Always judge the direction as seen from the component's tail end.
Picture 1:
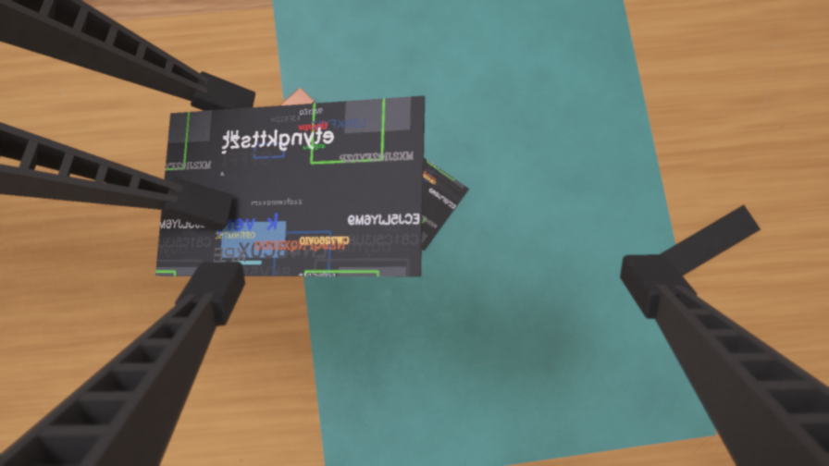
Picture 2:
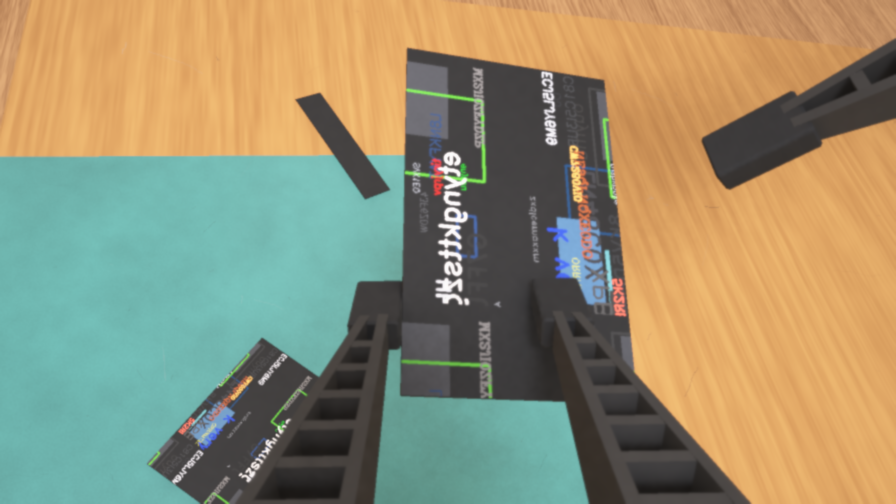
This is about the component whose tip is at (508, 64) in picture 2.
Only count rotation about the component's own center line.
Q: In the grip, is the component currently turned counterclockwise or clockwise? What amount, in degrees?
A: Clockwise, 15°

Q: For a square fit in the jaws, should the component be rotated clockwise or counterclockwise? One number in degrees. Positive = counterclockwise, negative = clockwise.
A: 15
